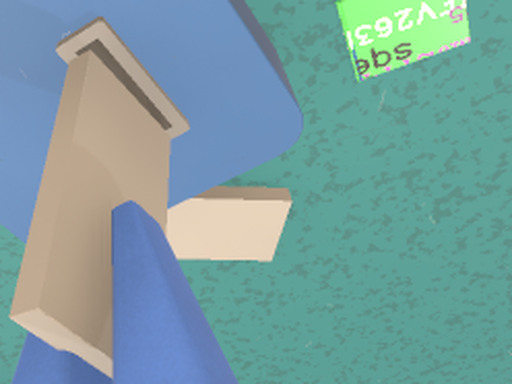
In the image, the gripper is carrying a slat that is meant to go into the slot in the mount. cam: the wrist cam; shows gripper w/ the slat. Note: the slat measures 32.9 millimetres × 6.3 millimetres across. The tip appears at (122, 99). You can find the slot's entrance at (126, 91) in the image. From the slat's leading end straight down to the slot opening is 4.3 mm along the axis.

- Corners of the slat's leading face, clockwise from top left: (69, 60), (90, 48), (170, 135), (150, 144)
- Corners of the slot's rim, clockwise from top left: (75, 52), (97, 38), (172, 126), (151, 138)
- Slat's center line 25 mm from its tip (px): (112, 177)
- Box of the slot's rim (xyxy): [75, 38, 172, 138]
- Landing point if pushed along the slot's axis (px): (121, 89)
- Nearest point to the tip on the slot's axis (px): (127, 101)
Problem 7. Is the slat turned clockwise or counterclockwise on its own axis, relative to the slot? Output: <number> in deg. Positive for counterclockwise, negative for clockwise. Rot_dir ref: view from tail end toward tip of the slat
2
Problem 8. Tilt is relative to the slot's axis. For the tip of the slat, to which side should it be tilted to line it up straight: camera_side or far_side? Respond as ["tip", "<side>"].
["tip", "far_side"]
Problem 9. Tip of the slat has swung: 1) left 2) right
2
